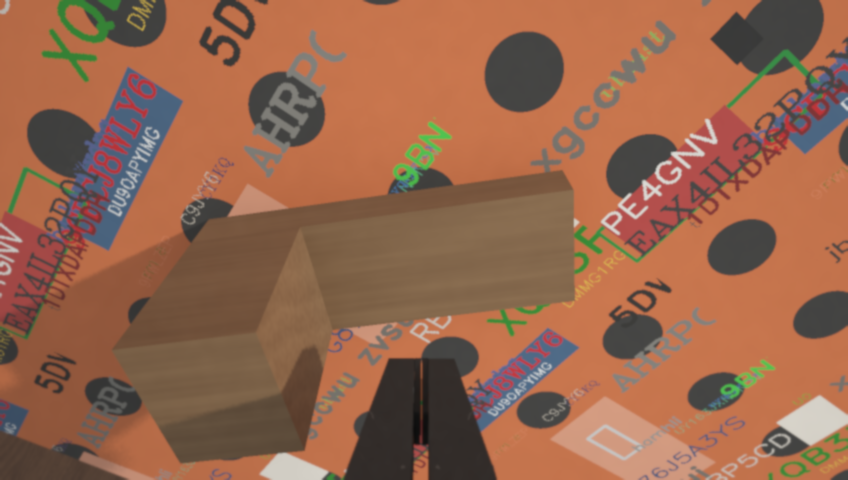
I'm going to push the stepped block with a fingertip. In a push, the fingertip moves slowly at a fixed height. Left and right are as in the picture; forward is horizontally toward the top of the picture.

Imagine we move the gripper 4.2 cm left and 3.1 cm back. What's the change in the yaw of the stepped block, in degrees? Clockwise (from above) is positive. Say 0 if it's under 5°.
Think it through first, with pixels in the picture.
The push goes from [421, 373] to [285, 446].
In the picture, it goes mostly left.
The center of mass is at [323, 295]. Projected to the push's height, it's at [299, 382].
The push's line passes below the center of mass.
Pushing left, below the center of mass, turns it clockwise.
Answer: 14

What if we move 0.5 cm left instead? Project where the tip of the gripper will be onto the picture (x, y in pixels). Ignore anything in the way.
[402, 373]
